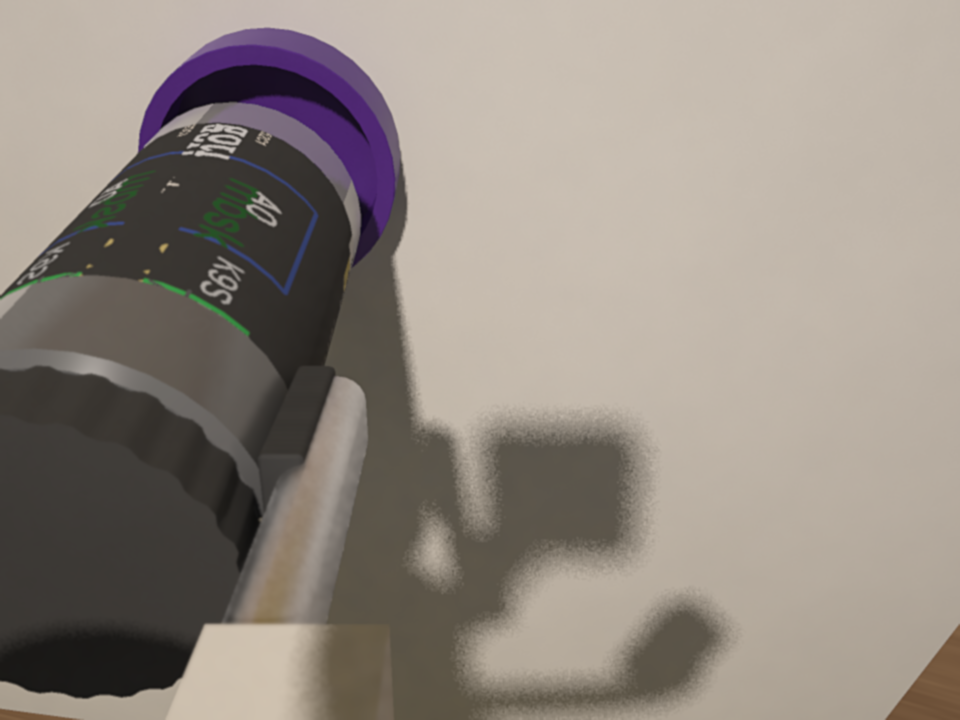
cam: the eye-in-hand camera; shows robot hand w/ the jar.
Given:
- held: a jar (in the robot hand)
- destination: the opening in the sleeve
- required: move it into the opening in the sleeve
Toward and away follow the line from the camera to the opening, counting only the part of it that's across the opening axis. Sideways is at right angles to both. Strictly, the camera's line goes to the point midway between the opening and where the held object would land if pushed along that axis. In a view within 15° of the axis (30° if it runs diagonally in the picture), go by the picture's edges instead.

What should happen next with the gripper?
It's lined up and straight, so slide it straight in.
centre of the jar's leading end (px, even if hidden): [250, 211]
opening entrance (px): [267, 176]
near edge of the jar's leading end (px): [297, 125]
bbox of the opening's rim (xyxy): [156, 64, 376, 274]
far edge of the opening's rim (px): [222, 259]
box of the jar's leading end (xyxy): [144, 108, 353, 302]
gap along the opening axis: 24.9 mm
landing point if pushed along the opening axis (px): [267, 179]
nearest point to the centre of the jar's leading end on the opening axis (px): [250, 208]
